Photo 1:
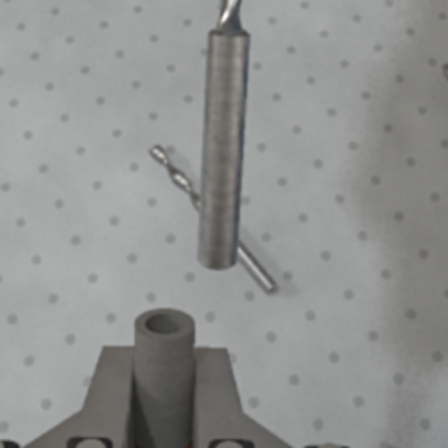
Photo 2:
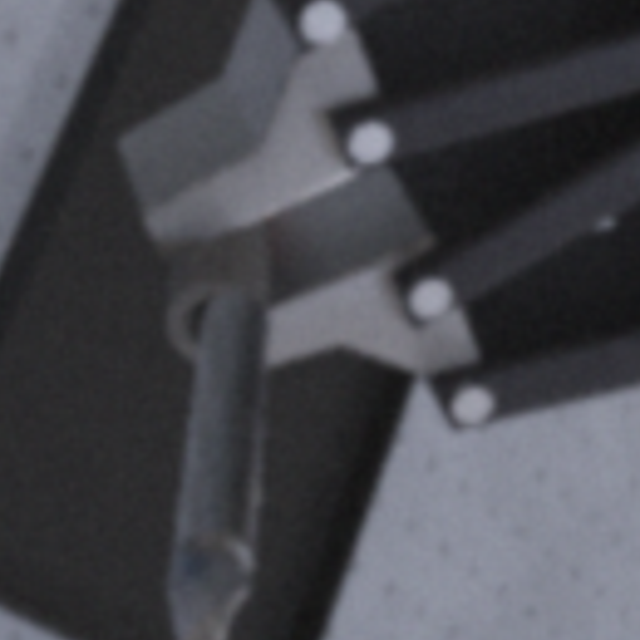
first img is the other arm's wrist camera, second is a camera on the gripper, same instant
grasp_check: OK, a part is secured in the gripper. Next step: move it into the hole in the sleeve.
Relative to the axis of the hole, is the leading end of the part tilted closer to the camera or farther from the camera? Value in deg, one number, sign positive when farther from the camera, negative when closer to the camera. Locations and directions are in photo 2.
+0.3

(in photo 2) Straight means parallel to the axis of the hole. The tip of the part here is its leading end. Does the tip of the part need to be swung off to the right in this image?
No.

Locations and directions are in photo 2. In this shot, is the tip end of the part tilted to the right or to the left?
It's tilted to the right.

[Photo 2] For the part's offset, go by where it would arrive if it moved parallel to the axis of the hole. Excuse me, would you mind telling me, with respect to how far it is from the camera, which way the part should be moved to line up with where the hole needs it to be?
Farther from the camera

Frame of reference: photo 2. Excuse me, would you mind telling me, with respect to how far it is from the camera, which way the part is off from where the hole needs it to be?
Too near the camera
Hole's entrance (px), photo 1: x=164, y=323
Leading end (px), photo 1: x=217, y=263
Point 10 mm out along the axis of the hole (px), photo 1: x=165, y=269
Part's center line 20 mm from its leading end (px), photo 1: x=223, y=142
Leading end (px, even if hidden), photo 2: x=237, y=318
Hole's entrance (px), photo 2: x=217, y=325
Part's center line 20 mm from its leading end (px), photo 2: x=224, y=441
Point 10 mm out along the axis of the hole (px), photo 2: x=215, y=379
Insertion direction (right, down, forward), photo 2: [0.00, -0.42, 0.91]
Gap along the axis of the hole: 13.9 mm
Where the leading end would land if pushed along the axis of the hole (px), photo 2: x=238, y=244
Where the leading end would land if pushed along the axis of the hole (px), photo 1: x=214, y=341
